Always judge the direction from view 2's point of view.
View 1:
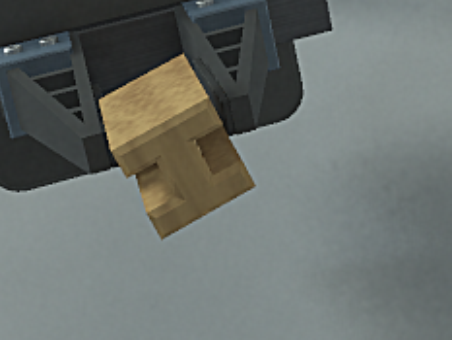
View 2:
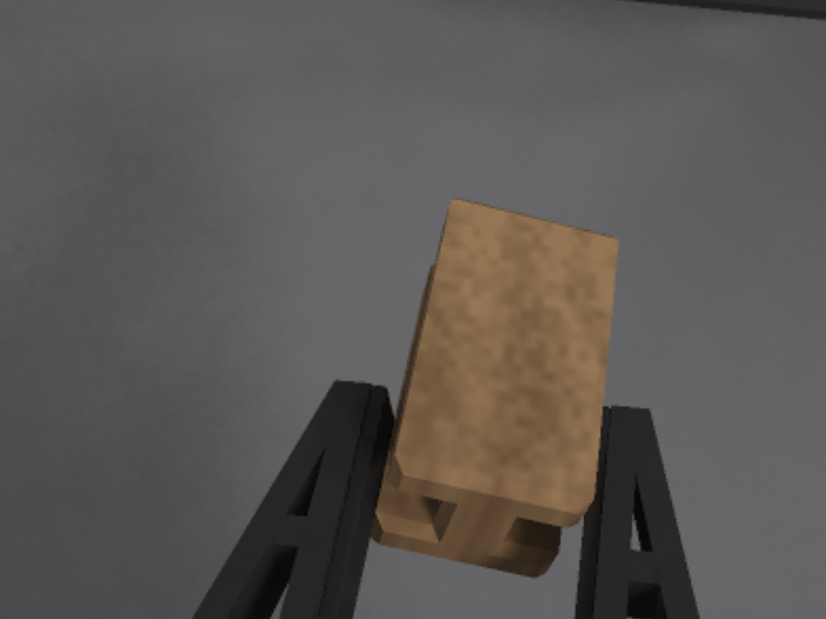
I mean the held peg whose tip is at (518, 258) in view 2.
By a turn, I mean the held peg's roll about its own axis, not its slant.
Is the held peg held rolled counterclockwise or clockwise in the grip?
Clockwise
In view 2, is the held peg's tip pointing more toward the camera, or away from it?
Away
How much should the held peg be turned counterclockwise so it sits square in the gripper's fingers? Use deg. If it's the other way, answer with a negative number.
+15
